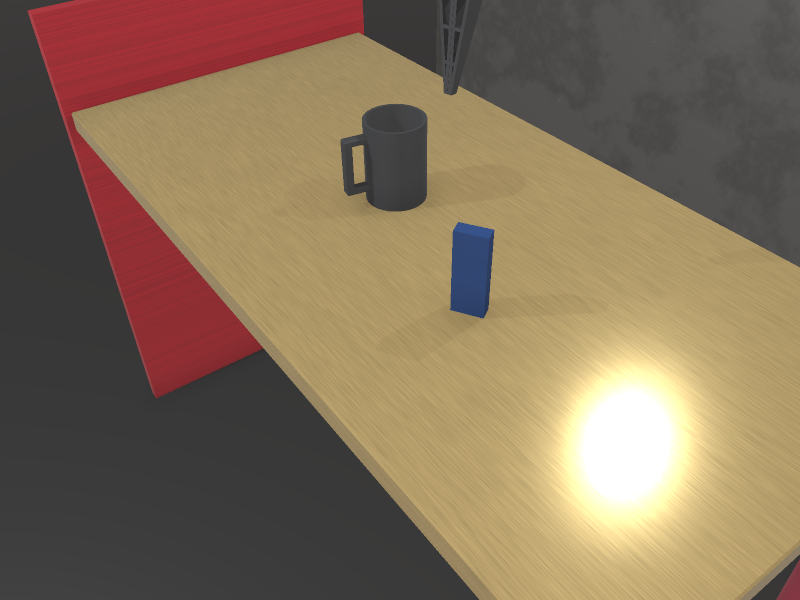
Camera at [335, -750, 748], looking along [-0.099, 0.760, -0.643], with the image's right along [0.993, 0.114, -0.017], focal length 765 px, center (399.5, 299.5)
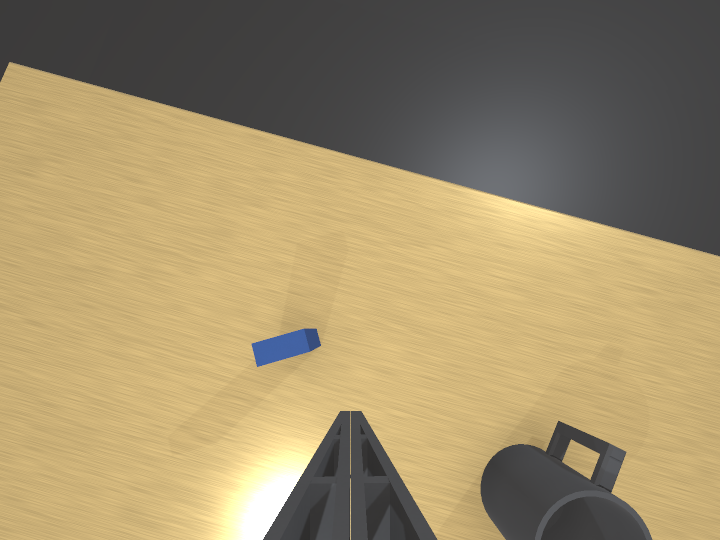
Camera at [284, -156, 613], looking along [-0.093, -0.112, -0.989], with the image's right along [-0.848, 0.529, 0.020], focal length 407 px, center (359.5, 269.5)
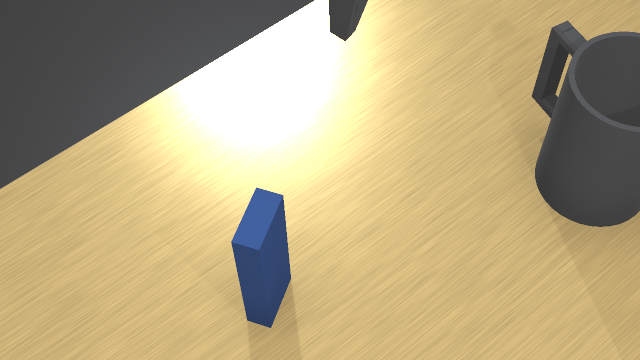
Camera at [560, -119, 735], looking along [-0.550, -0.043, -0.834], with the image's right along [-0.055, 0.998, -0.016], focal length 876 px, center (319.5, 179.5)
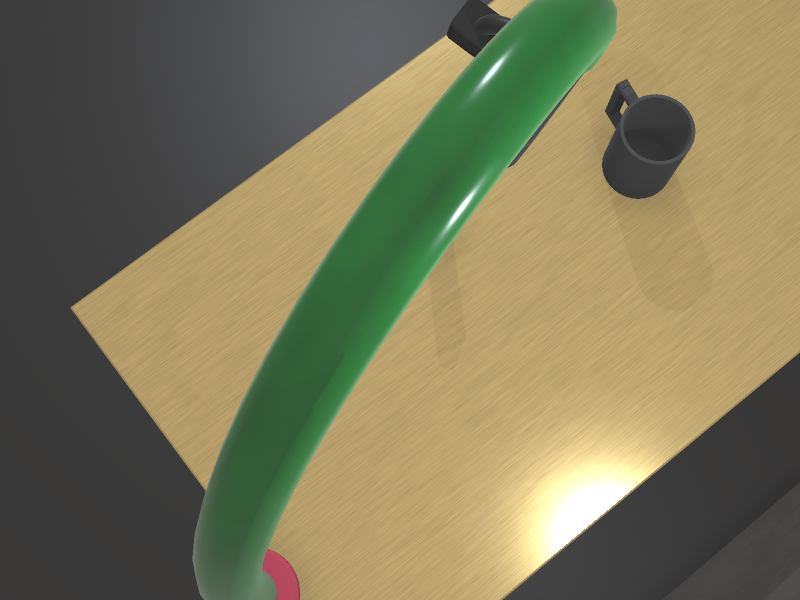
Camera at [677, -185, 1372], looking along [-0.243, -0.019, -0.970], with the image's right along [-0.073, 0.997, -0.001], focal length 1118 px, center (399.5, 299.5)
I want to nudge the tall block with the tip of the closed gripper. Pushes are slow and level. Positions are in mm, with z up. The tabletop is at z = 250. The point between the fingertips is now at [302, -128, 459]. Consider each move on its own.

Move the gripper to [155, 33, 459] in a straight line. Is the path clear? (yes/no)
yes

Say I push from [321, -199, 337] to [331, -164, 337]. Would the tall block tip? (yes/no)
yes

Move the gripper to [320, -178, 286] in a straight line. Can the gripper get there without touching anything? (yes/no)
no
